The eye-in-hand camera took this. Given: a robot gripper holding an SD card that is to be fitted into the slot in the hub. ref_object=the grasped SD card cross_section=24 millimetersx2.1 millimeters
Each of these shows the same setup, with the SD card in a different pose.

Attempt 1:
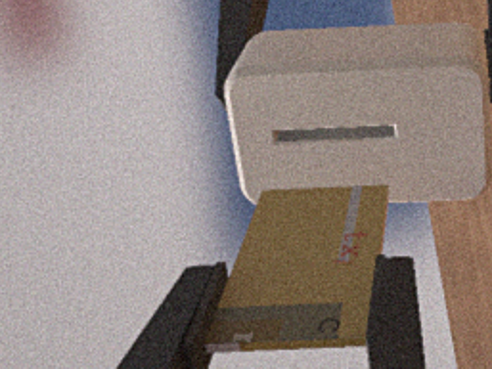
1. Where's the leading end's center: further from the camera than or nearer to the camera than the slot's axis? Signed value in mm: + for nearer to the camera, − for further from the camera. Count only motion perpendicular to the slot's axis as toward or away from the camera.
-4.2

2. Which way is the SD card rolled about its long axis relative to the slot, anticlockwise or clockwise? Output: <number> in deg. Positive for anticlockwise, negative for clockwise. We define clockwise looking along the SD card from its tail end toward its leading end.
0
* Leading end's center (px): (326,191)

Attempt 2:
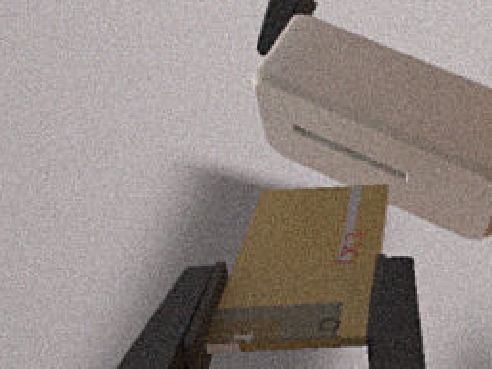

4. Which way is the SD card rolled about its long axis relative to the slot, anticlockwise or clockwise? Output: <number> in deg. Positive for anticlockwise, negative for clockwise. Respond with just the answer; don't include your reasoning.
14
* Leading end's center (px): (326,191)

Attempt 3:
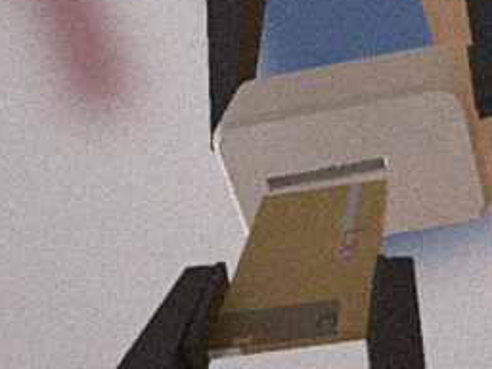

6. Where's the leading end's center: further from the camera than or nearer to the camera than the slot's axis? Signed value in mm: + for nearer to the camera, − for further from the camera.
4.4

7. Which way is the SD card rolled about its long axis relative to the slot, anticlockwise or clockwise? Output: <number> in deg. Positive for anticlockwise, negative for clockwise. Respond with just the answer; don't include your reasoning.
-3
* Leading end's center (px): (326,191)
